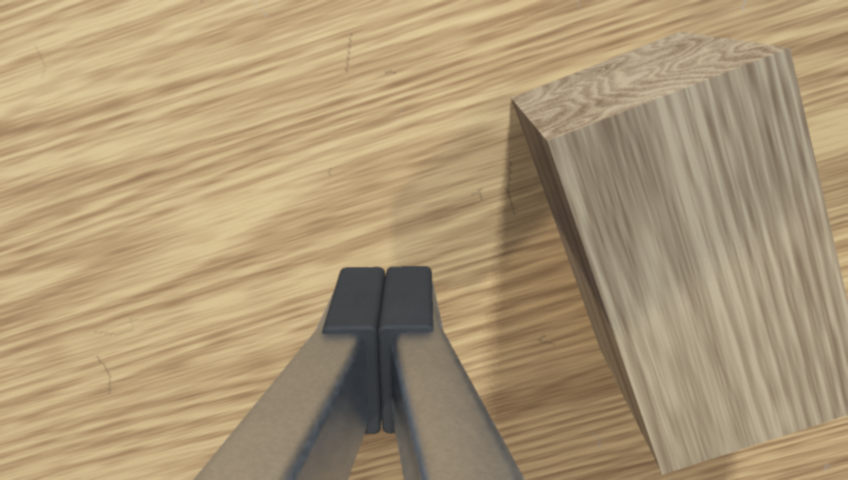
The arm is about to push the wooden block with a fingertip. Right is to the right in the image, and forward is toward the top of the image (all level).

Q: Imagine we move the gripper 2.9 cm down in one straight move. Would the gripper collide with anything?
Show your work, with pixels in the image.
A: Path of the gripper's tip: [387, 312] to [392, 269]
Height above the table: 1.4 cm to -1.4 cm
After 1.6 cm, a finger hits the table at [424, 245].
Answer: Yes.
